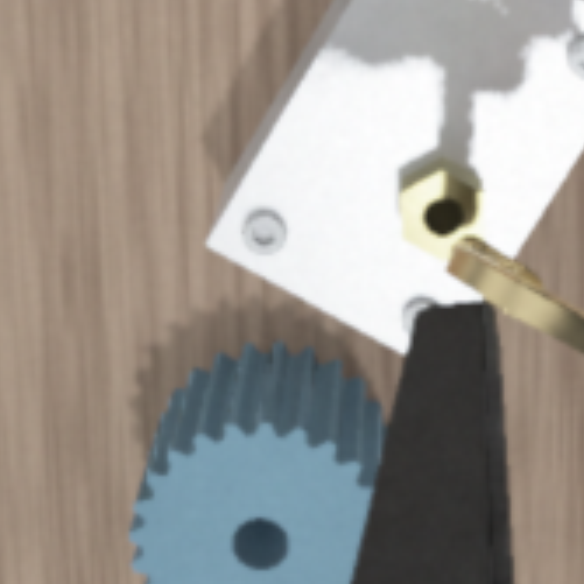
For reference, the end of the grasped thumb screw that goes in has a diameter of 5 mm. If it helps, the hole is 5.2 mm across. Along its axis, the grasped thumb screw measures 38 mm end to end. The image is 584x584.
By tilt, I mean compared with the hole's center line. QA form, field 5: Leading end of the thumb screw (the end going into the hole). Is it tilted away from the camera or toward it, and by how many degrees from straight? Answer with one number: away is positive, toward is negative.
14°

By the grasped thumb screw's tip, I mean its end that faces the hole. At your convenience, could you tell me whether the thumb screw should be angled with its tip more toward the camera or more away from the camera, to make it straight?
Toward

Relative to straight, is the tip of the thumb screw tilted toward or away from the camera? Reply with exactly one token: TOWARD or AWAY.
AWAY

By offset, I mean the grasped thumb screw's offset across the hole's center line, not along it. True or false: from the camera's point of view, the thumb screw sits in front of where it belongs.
False

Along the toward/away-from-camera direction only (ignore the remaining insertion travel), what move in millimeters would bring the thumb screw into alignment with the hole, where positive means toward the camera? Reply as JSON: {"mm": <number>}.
{"mm": 2}

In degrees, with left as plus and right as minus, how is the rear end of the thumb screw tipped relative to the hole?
-11°

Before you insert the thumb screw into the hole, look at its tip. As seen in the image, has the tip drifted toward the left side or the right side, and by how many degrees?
The left side, 11 degrees

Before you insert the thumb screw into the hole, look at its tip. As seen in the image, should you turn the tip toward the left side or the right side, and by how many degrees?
The right side, 11 degrees

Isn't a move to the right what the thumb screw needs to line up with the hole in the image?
No
